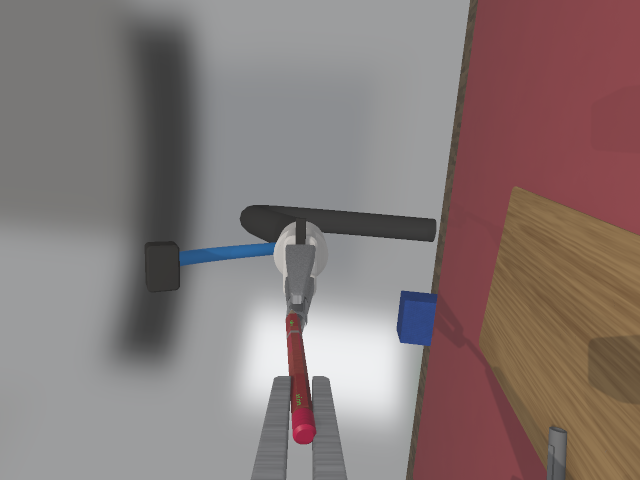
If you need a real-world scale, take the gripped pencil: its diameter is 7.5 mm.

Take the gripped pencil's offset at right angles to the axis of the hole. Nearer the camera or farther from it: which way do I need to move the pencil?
Farther from it.
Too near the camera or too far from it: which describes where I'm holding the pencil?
Too near the camera.
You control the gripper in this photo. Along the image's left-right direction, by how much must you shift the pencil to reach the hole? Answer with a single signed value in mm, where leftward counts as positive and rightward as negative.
-3.1 mm
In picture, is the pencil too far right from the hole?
No
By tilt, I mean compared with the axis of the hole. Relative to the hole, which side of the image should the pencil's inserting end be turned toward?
Right
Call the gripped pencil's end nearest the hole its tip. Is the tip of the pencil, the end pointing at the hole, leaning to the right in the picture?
No
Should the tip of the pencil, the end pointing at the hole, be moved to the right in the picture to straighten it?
Yes
